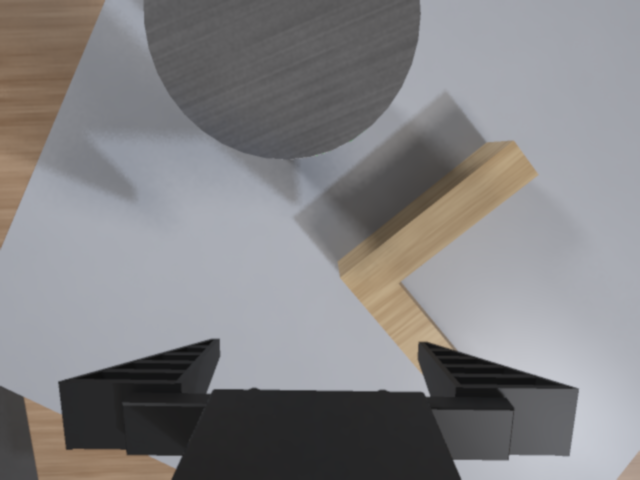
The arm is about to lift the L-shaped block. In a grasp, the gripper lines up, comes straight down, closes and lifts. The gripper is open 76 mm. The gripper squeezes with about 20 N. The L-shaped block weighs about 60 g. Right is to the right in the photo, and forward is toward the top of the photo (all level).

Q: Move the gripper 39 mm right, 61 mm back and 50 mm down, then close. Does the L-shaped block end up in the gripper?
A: No.
